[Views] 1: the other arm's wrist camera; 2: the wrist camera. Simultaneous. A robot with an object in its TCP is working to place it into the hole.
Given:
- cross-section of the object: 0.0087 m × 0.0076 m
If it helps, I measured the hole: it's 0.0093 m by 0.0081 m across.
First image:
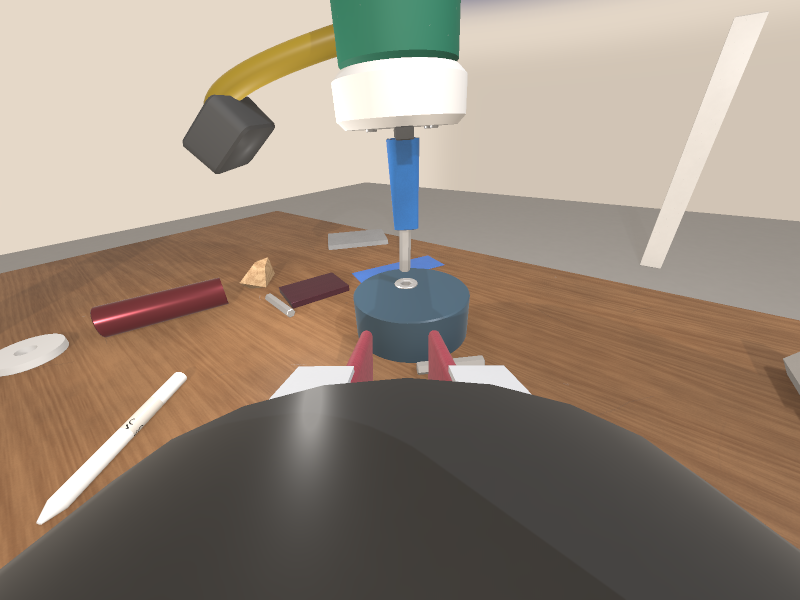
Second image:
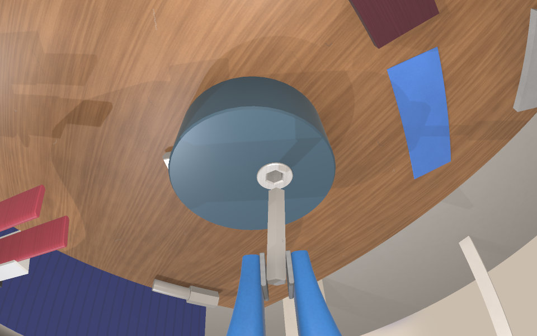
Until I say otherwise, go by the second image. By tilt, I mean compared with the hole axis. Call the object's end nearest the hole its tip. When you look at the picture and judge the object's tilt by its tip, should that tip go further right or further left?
The tip should go further left.

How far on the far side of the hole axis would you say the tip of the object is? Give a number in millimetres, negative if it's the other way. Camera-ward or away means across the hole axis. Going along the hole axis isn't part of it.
-0.8
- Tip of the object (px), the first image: (404, 270)
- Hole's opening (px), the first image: (406, 282)
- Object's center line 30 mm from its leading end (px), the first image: (405, 234)
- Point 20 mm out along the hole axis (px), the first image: (405, 259)
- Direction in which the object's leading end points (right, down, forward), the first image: [-0.01, 0.83, 0.55]
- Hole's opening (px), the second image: (274, 177)
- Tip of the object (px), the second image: (276, 192)
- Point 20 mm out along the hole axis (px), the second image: (277, 207)
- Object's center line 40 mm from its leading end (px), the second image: (276, 267)
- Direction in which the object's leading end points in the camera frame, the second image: [0.02, -0.69, 0.73]
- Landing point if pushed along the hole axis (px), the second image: (275, 176)
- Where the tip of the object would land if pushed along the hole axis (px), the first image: (405, 282)
